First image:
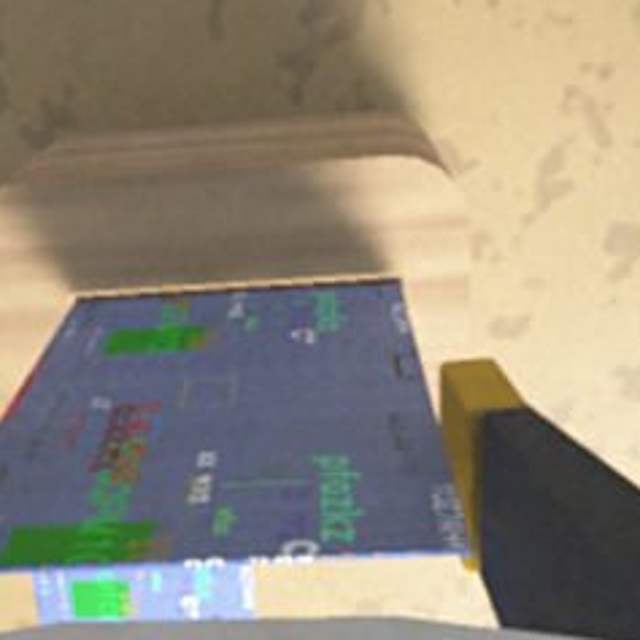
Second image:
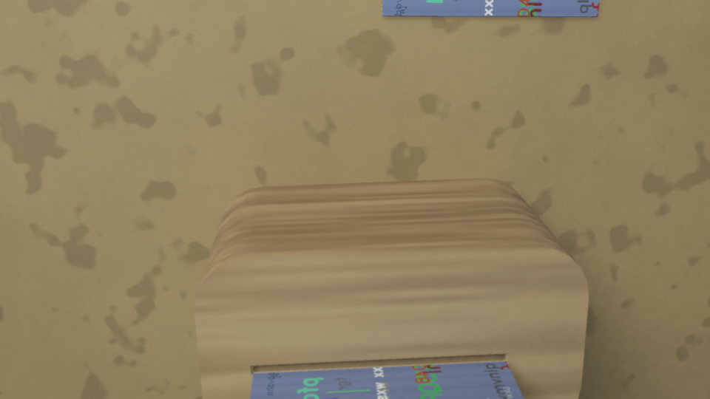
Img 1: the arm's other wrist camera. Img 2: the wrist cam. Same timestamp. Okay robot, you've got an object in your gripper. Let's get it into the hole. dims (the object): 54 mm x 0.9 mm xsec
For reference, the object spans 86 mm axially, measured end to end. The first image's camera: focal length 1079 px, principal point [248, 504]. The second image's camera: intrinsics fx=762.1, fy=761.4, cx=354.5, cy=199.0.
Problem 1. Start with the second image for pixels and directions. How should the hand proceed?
It's lined up and straight, so push it straight in.
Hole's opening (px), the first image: [235, 291]
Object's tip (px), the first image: [235, 294]
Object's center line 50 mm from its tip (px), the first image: [211, 414]
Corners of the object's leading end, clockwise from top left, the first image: [82, 301], [392, 282], [392, 288], [83, 306]
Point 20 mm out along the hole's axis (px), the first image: [226, 330]
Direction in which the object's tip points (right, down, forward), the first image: [0.05, -0.47, 0.88]
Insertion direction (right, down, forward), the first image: [0.05, -0.47, 0.88]
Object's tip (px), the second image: [380, 368]
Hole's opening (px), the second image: [380, 364]
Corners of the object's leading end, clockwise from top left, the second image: [259, 372], [499, 360], [499, 364], [259, 376]
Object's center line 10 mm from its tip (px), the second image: [384, 394]
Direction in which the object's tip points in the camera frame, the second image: [-0.06, -0.32, 0.95]
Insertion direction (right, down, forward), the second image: [-0.06, -0.32, 0.95]
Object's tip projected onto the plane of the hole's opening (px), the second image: [379, 364]
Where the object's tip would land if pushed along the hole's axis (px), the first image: [236, 292]
